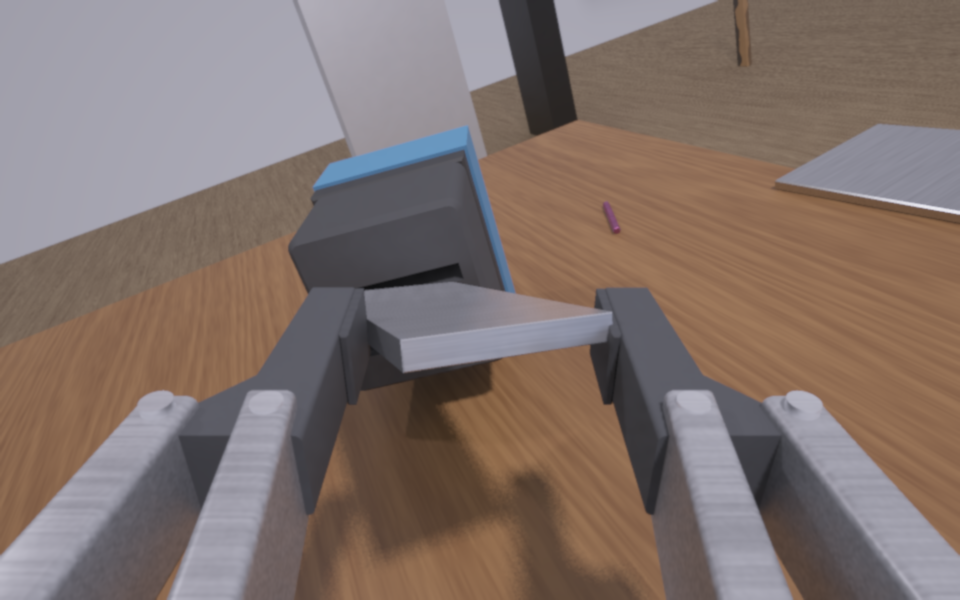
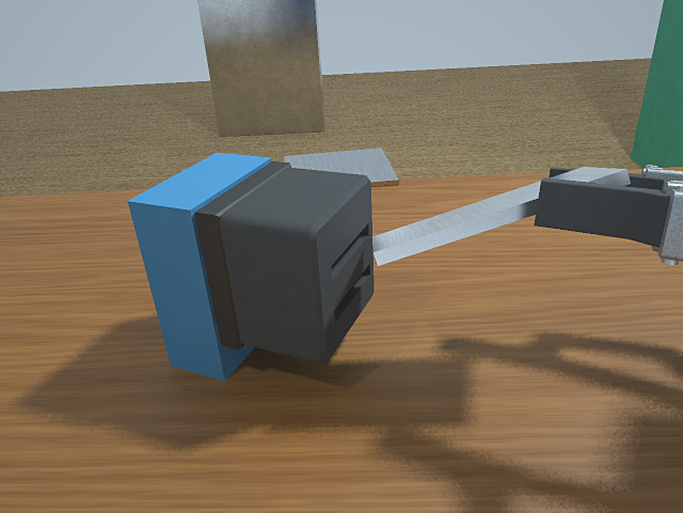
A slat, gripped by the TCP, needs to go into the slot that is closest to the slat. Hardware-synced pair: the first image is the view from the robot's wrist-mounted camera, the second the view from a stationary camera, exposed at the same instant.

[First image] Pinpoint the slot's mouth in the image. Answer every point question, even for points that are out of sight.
(402, 285)
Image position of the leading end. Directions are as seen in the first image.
(392, 296)
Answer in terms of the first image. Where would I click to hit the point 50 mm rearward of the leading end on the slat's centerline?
(441, 314)
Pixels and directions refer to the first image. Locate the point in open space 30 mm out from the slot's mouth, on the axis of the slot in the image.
(390, 336)
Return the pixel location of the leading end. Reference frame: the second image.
(374, 250)
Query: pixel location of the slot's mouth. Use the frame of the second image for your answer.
(351, 249)
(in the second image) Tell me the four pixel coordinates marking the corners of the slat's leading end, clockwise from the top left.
(371, 237), (375, 248), (377, 266), (372, 252)
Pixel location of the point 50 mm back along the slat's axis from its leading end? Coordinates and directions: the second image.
(498, 209)
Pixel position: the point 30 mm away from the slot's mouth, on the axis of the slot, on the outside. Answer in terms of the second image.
(424, 261)
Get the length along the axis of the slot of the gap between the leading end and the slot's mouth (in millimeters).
10 mm
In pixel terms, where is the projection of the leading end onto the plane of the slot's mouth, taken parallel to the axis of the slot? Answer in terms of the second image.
(350, 246)
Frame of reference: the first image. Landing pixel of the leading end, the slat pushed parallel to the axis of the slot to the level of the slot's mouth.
(396, 280)
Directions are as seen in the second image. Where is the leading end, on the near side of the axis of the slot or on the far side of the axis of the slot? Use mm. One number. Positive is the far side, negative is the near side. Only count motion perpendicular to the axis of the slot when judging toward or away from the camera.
-2
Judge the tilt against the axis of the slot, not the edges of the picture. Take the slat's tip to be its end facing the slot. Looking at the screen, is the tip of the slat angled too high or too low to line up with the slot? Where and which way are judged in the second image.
Too low
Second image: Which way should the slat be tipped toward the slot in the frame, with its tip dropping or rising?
rising
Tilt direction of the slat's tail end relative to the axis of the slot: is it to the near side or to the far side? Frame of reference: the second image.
Far side
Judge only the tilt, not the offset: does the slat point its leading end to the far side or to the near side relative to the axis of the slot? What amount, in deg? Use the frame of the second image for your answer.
Near side, 16 degrees
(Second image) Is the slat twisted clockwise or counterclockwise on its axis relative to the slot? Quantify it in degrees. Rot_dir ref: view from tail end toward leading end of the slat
Clockwise, 15 degrees
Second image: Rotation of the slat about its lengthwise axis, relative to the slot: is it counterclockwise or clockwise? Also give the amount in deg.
Clockwise, 15 degrees
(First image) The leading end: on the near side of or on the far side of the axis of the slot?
Near side
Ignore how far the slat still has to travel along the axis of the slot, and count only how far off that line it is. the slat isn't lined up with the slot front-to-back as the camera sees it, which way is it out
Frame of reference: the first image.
forward, toward the camera
